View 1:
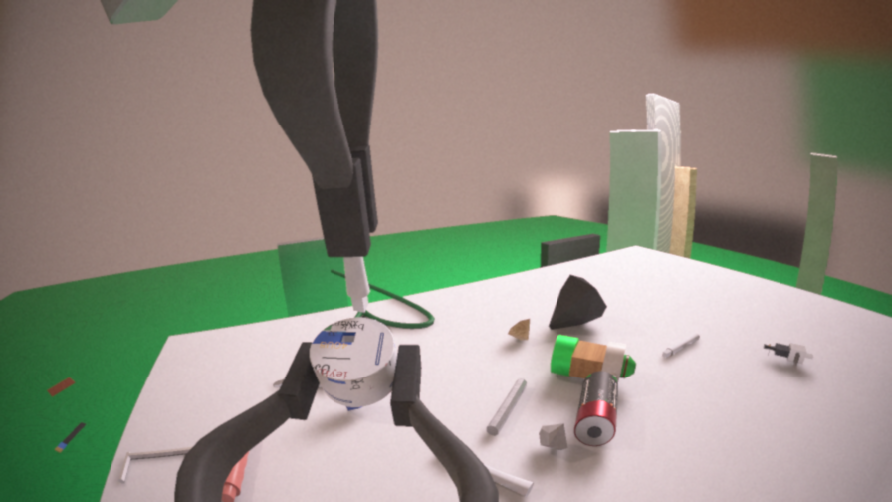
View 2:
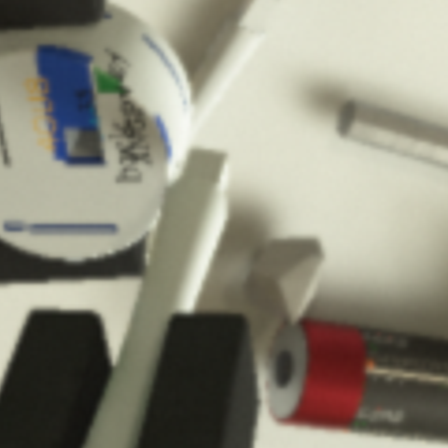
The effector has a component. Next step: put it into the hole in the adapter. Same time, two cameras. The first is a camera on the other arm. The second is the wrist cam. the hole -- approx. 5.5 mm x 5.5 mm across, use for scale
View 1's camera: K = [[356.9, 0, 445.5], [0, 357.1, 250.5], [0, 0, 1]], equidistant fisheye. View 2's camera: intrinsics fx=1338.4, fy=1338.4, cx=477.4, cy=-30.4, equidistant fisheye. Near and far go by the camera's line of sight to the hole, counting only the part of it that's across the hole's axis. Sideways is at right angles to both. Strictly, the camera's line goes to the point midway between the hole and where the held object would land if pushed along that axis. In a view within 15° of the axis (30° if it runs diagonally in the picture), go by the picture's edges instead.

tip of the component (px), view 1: (361, 307)
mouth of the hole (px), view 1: (348, 336)
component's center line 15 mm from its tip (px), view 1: (356, 278)
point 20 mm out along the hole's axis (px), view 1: (337, 294)
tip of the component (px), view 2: (208, 164)
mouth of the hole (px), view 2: (82, 147)
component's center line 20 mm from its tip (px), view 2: (175, 268)
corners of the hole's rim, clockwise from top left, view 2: (58, 128), (99, 128), (106, 165), (65, 165)
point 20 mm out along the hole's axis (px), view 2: (41, 242)
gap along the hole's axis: 0 mm
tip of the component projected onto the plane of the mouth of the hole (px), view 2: (209, 162)
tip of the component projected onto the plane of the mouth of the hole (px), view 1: (361, 308)
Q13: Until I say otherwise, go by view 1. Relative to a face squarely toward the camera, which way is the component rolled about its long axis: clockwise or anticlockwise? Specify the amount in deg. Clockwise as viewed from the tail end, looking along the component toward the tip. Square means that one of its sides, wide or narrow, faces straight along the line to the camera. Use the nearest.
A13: 26 degrees clockwise
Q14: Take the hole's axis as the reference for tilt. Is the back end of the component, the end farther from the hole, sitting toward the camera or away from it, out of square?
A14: Toward the camera
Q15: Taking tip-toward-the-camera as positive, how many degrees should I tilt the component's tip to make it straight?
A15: 3 degrees
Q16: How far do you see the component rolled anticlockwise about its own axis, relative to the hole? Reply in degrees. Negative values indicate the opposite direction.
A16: -9
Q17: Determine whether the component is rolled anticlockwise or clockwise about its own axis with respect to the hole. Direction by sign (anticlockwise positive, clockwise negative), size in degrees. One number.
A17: -9
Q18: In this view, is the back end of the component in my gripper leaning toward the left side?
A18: No
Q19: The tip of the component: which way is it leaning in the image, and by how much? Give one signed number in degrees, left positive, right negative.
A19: 2°
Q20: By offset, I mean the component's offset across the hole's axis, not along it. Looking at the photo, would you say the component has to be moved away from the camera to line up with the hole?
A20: No
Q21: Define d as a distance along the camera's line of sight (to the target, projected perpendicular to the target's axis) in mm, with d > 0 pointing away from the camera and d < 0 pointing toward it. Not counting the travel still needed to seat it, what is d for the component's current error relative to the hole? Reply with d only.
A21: 14
